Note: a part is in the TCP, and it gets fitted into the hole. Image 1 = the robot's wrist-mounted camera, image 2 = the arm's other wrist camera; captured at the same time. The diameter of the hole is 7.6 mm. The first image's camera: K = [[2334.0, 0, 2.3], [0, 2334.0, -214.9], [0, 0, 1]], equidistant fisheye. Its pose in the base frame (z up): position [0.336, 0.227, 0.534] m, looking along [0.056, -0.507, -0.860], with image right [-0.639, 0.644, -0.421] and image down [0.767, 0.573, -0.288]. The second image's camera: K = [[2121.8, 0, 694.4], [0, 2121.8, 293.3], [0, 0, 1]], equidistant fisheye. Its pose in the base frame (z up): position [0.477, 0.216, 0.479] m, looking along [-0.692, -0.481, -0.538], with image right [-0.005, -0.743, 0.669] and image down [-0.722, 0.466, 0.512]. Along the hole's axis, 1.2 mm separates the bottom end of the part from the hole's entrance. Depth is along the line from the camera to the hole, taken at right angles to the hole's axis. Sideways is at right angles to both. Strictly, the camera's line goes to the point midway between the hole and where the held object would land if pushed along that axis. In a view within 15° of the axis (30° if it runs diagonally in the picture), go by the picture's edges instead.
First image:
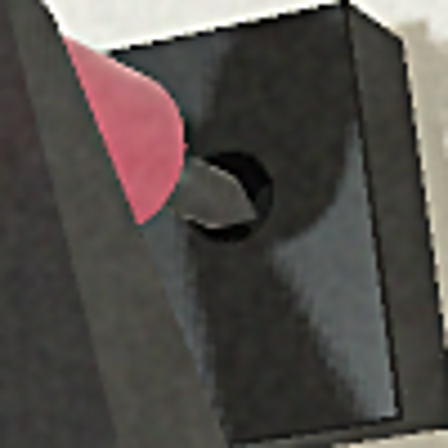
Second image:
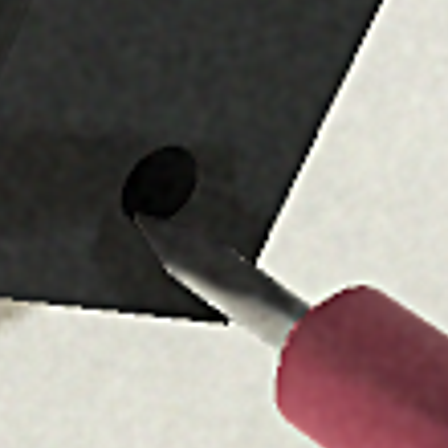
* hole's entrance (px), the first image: (227,195)
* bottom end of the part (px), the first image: (253,215)
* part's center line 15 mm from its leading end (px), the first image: (173,180)
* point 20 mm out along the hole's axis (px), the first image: (139,161)
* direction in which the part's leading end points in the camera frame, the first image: [0.50, 0.34, 0.80]
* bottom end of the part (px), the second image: (137,216)
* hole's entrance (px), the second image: (162,187)
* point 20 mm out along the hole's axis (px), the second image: (291,309)
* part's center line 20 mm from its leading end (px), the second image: (287,323)
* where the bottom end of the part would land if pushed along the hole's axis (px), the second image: (130,209)
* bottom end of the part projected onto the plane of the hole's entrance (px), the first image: (257,217)

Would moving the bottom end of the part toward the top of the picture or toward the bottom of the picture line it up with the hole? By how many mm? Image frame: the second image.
3 mm up

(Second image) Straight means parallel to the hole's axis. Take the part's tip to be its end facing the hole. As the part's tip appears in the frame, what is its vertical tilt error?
Tip tilted down

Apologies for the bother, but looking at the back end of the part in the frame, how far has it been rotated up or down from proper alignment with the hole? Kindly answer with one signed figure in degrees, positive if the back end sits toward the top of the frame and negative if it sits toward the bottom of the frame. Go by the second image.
+6.3°

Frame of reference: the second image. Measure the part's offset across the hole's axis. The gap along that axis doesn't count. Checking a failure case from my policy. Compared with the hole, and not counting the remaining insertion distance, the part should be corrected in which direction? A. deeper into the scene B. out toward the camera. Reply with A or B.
A

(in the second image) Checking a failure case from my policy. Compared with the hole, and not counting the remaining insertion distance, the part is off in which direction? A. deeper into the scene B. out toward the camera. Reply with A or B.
B

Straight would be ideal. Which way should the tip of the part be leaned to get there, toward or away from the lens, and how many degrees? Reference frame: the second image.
Away from the lens, 1.8°

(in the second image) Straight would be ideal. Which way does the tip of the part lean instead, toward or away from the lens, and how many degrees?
Toward the lens, 1.8°

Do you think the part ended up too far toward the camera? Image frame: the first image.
Yes

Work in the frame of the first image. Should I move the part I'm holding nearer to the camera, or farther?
I should move it farther.
